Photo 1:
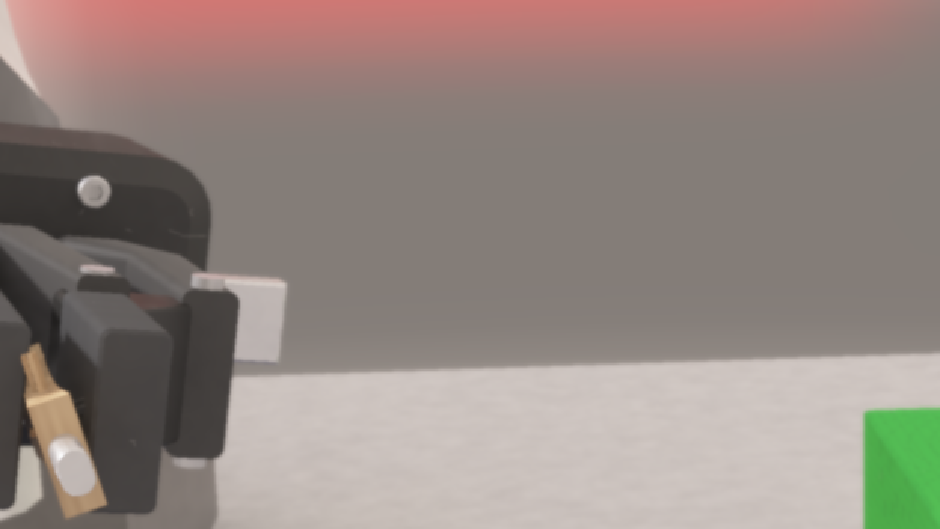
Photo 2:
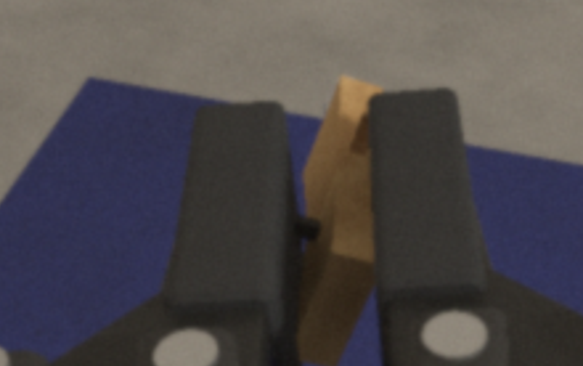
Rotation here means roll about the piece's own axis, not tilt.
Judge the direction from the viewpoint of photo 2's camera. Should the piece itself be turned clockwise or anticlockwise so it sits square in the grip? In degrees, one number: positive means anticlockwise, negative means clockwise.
23

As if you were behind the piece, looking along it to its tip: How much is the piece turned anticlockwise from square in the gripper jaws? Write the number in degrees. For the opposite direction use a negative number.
-23
